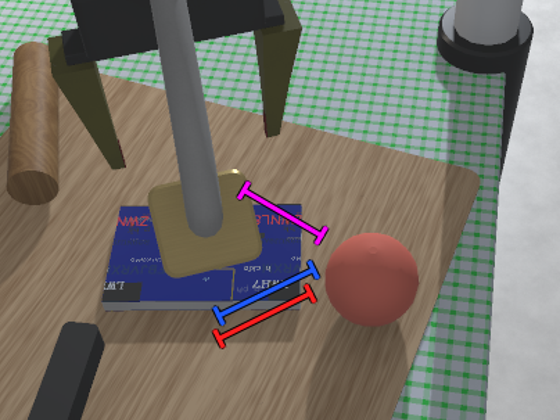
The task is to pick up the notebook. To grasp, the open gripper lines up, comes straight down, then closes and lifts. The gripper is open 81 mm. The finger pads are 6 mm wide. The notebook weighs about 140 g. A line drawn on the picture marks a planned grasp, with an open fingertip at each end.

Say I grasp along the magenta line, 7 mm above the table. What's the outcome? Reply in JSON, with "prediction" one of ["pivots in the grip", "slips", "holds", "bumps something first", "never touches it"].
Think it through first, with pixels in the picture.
Open fingertips: (243, 190) and (321, 235)
Way in: clear.
The fingers overlap it by 6 mm from their tips.
They meet a corner or a slope.
That's too steep for friction to hold.
Answer: {"prediction": "slips"}
